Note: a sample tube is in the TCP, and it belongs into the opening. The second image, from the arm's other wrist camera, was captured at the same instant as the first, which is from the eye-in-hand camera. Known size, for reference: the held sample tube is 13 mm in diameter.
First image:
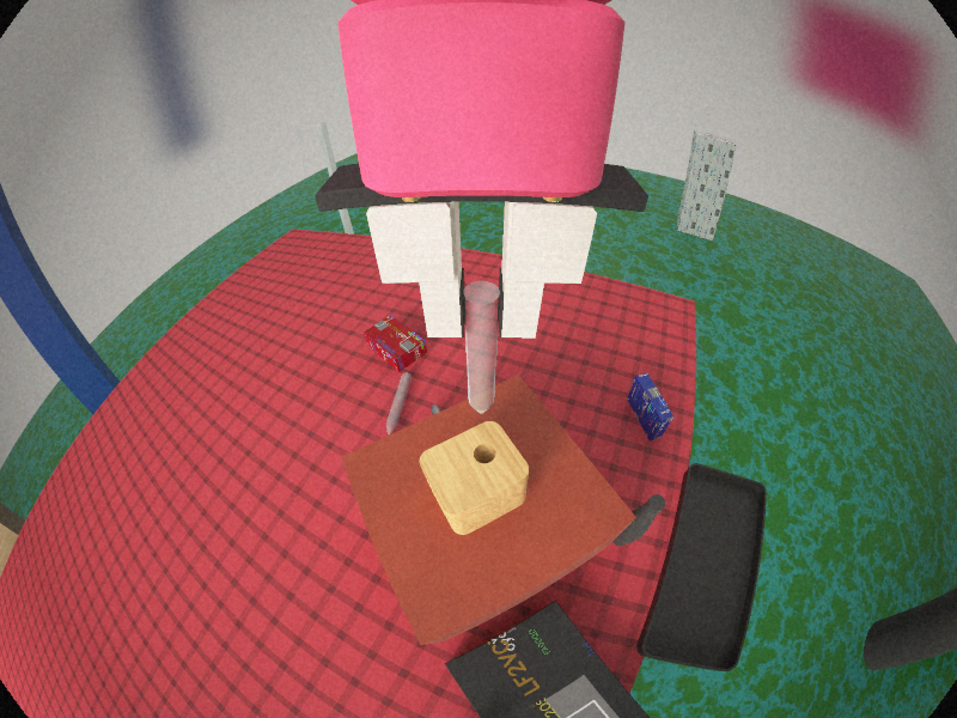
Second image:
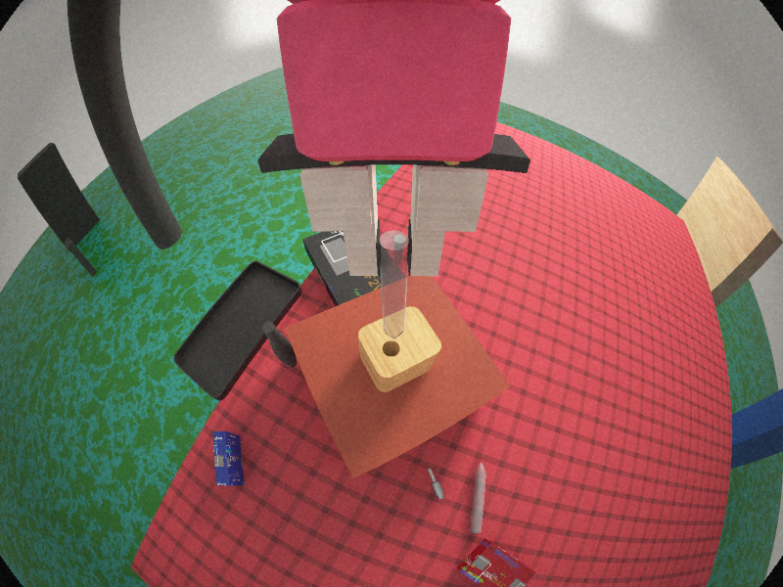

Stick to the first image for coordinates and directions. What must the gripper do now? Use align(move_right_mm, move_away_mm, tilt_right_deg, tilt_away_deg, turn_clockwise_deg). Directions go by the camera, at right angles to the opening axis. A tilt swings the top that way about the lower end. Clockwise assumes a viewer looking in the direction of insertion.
align(-0.8, -6.7, -3, 5, 0)
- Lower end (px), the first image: (481, 410)
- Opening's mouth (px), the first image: (484, 453)
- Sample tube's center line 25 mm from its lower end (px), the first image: (481, 384)
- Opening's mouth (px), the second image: (391, 348)
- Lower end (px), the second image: (393, 336)
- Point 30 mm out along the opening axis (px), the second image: (393, 331)
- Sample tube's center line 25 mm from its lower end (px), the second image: (393, 315)
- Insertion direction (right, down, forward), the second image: [-0.06, 0.55, 0.83]
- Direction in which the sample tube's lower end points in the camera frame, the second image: [0.01, 0.62, 0.78]
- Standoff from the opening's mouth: 35.9 mm
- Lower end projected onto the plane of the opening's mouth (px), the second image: (390, 356)
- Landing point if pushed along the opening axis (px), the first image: (484, 444)
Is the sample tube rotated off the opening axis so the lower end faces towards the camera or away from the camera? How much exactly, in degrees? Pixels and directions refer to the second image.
4 deg towards
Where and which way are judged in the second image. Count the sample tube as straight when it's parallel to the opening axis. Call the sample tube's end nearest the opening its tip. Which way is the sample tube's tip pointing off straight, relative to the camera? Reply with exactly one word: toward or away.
toward
